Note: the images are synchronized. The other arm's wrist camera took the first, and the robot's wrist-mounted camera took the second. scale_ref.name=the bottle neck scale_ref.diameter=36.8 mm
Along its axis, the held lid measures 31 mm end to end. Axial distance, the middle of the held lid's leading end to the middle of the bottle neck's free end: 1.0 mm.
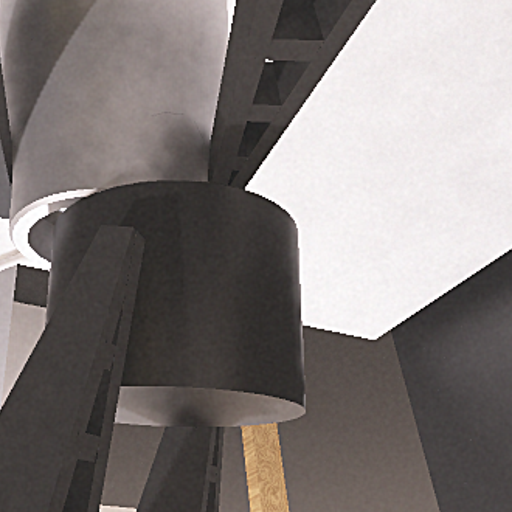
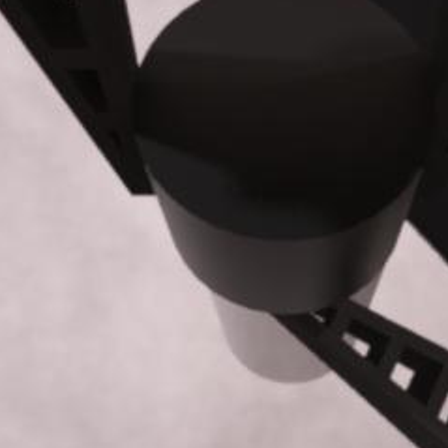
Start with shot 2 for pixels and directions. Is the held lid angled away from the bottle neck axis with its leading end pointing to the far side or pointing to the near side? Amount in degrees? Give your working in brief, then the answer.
Leading end at [285, 202]
30 mm back along its center line: [284, 103]
If it were straight, that would be at [285, 110]
The difference has a component of 7.1 px to the far side
At about 6.25 px/mm, that's 7.1 / 6.25 = 1.1 mm
Its back end leans asin(1.1 / 30) = 2° that way, so its leading end points to the near side
Answer: Near side, 2°
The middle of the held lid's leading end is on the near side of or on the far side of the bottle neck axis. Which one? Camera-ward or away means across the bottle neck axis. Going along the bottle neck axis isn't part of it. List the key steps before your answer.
Shot 2: leading end at [285, 202], bottle neck at [294, 146]
Shot 1: leading end at [173, 241], bottle neck at [108, 243]
Let g be the gap along the axis, d the offset away from shot 2's camera, and s the offset to the right in shot 2
s ≈ -1.6 mm
In shot 2 it looks -10.0 mm out along the axis: 0.49 g + 0.87 d + 0.01 s = -10.0
In shot 1 it looks -0.7 mm out along the axis: 0.9 g + 0.18 d - 0.39 s = -0.7
Solving: g = 0.9 mm, d = -12.0 mm
Answer: Near side
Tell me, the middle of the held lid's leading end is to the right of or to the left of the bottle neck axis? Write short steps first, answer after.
Leading end at [285, 202], bottle neck at [294, 146]
Gap along the axis ≈ 1.0 mm
Pushed straight on, it lands at [285, 205]
Its miss has a component of 8.8 px left
Scale that way ≈ 5.38 px/mm
Offset = 8.8 / 5.38 = 1.6 mm
Answer: Left
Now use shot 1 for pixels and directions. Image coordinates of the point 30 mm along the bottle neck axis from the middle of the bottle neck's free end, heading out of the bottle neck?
[105, 403]
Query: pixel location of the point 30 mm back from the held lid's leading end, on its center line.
[169, 407]
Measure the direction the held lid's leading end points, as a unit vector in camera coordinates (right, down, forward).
[0.05, -0.96, 0.28]
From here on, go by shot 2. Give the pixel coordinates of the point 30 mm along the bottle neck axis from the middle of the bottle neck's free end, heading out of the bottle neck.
[297, 41]
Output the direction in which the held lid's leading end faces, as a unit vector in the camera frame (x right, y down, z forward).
[-0.01, 0.29, 0.96]
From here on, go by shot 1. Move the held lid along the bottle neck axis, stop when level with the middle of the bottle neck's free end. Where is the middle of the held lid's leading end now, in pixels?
[173, 236]
